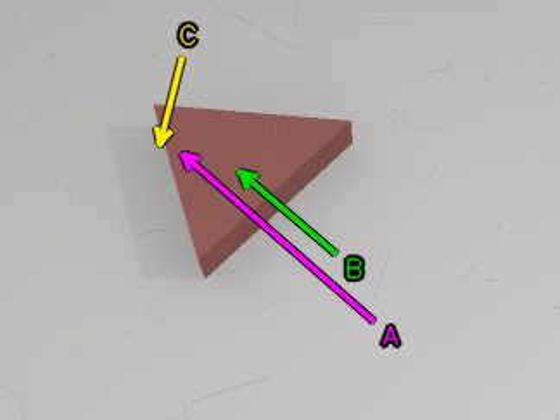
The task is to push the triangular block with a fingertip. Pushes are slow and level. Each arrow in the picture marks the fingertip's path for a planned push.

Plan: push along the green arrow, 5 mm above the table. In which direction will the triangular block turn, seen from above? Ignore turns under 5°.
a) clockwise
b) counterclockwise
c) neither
c
